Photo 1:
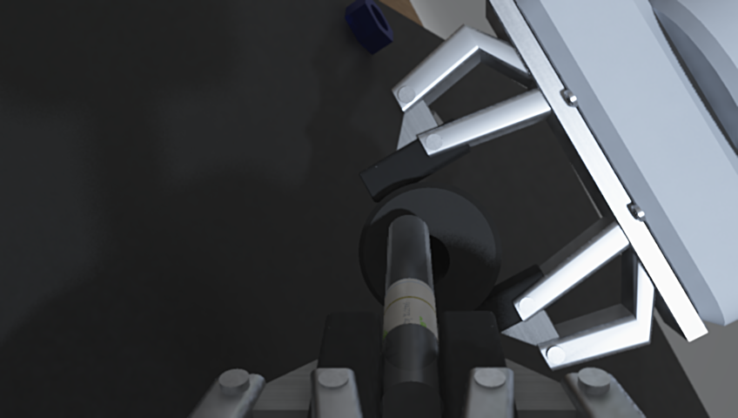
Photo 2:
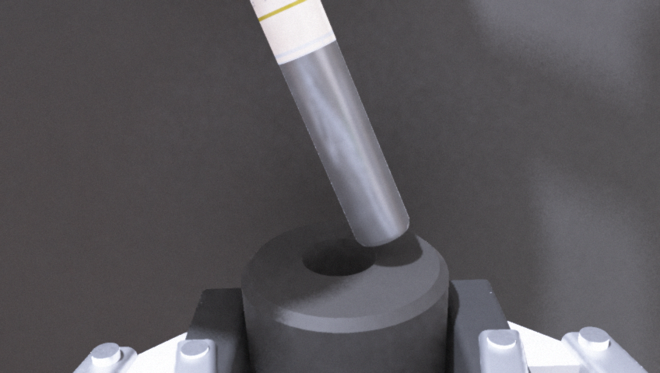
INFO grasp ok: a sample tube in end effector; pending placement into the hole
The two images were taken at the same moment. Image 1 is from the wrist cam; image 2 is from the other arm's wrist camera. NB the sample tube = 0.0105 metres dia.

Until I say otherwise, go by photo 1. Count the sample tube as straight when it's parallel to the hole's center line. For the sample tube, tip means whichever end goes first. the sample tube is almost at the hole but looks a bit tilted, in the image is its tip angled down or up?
its tip is angled up.
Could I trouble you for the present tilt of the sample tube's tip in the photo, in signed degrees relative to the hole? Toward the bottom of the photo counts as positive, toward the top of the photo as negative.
-21°
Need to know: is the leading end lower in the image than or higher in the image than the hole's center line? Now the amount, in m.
0.008 m higher
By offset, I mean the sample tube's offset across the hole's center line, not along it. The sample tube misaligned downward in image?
No
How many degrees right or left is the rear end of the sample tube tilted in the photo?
5° right.
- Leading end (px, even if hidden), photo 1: (408, 232)
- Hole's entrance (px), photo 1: (423, 260)
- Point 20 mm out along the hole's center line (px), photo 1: (418, 268)
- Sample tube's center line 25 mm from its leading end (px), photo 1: (409, 277)
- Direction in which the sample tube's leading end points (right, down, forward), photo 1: [0.06, -0.38, 0.92]
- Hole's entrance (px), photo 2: (339, 256)
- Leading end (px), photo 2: (384, 233)
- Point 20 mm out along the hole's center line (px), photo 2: (334, 156)
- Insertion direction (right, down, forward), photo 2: [0.05, 0.92, 0.40]
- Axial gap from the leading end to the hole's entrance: 0.005 m
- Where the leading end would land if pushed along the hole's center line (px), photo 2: (384, 256)
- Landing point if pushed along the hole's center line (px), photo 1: (409, 231)
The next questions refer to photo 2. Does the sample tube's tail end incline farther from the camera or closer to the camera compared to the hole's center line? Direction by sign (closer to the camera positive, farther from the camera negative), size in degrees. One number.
-6
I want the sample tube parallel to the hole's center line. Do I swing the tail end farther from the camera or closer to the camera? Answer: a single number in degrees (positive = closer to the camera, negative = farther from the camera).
6
